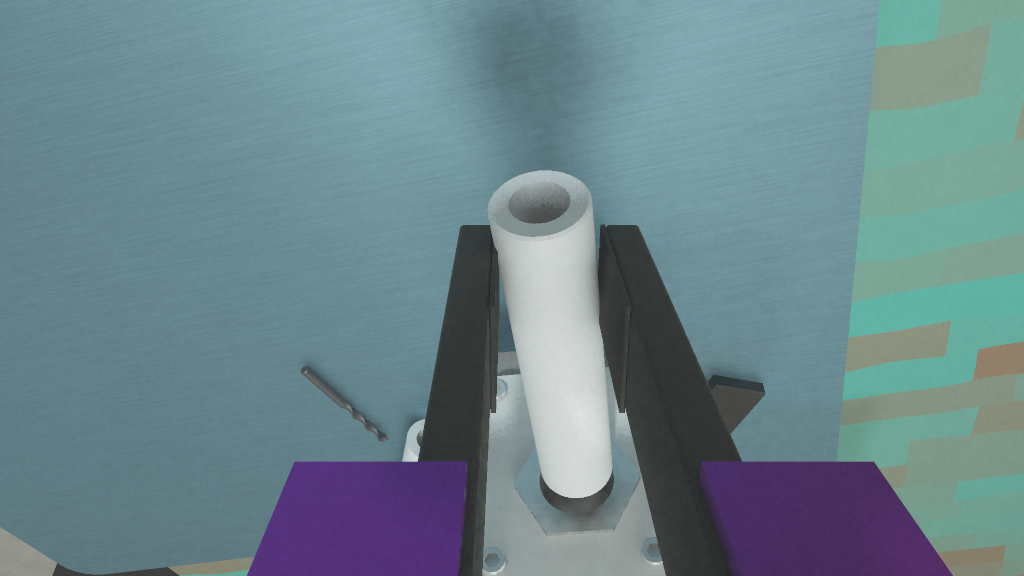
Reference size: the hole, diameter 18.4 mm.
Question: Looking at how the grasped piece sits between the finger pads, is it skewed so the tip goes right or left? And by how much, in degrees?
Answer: 7.5° right

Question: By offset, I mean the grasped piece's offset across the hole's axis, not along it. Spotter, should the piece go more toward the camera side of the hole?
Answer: No

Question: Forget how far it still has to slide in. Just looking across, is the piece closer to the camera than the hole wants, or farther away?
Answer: closer
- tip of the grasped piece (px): [576, 465]
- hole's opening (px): [576, 479]
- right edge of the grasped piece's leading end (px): [611, 460]
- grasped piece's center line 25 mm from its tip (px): [567, 405]
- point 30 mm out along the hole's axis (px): [566, 411]
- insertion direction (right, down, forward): [0.14, 0.67, 0.73]
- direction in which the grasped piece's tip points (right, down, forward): [0.13, 0.67, 0.73]
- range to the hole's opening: 20.3 cm
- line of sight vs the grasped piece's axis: 30.1°
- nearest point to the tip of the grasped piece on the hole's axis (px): [573, 460]
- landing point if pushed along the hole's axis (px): [579, 483]
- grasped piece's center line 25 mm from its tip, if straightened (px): [567, 406]
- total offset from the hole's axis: 1.4 mm
